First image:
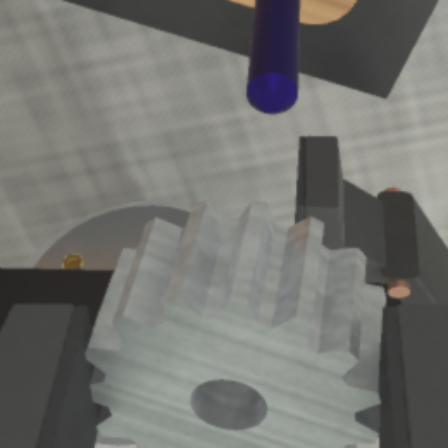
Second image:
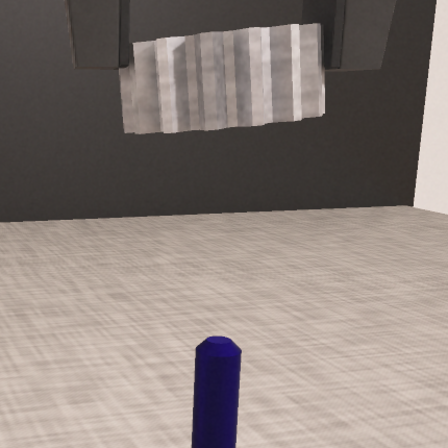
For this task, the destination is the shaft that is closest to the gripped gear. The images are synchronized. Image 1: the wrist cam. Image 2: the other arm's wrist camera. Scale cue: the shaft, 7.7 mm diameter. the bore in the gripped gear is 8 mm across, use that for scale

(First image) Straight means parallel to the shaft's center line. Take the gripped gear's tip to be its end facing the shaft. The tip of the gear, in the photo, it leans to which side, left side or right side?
right

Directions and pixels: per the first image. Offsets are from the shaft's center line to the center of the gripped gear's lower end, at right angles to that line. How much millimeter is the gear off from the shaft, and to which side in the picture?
1.2 mm to the left
